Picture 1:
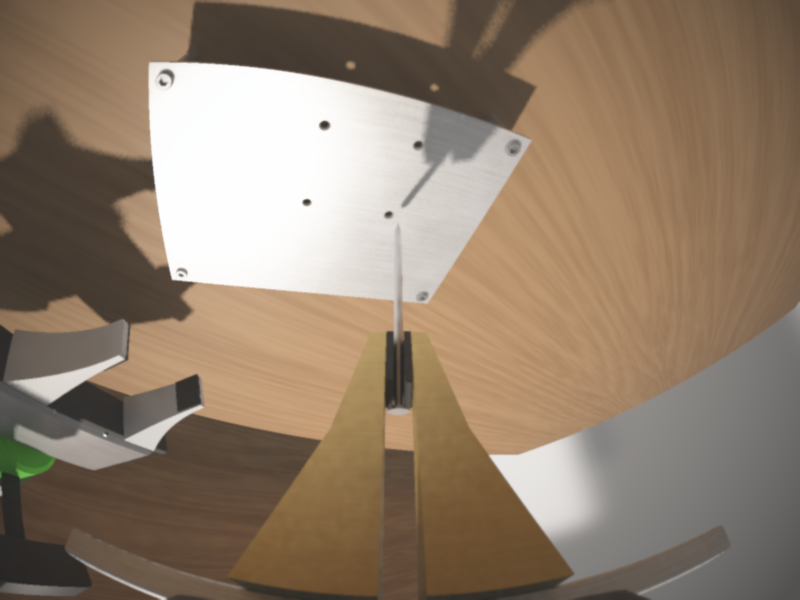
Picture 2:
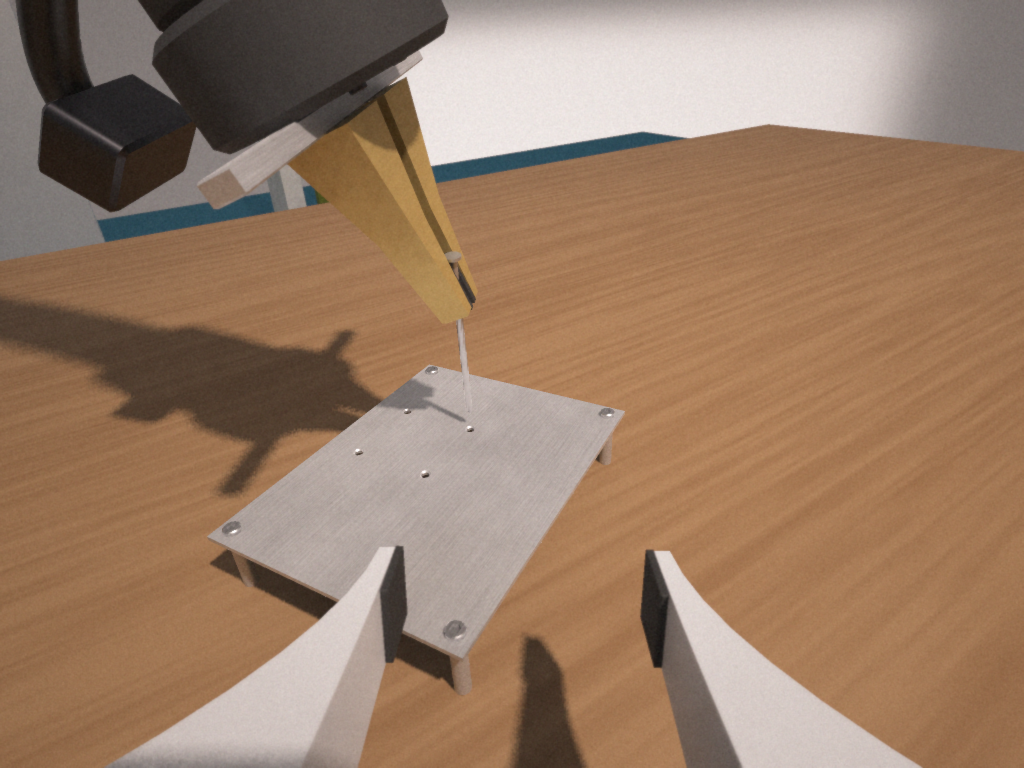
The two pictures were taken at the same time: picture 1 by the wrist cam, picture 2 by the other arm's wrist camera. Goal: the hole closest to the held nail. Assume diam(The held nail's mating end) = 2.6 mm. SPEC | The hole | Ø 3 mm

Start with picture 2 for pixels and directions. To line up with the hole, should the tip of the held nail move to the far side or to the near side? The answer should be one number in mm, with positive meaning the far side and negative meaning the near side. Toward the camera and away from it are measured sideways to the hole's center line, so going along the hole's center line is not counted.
-2.5

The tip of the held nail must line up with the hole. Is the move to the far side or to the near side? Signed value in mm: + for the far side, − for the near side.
-2.5

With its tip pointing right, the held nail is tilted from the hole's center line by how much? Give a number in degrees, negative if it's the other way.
0.8

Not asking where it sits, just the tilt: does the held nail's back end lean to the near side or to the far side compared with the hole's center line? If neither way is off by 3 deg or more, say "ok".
near side

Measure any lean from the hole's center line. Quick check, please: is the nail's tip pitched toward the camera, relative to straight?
No
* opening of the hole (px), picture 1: [389, 215]
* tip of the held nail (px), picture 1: [397, 223]
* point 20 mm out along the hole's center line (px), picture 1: [396, 253]
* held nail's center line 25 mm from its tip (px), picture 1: [398, 278]
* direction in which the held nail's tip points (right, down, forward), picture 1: [0.00, -0.82, 0.57]
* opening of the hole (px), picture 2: [470, 429]
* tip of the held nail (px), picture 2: [469, 413]
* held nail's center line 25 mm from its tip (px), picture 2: [464, 362]
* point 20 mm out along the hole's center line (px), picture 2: [466, 385]
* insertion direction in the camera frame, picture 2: [0.04, 0.86, 0.51]
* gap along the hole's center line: 5.5 mm
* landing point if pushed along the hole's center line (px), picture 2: [470, 425]
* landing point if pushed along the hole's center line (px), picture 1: [395, 214]

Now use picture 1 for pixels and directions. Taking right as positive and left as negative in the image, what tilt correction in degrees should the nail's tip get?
-7.8°
